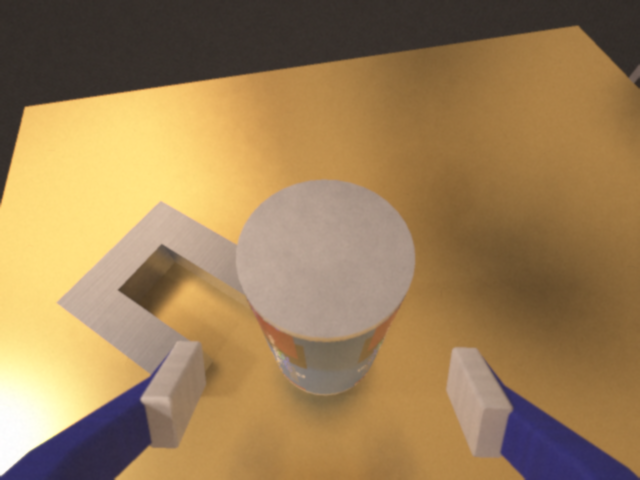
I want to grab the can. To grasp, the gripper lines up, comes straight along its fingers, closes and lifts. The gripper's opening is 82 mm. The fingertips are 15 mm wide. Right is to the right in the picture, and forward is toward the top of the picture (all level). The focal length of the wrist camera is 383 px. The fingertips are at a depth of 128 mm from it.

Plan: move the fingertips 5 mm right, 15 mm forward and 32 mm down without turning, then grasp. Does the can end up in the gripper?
No.

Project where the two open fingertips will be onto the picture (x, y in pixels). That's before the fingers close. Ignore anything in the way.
(240, 344) and (433, 348)
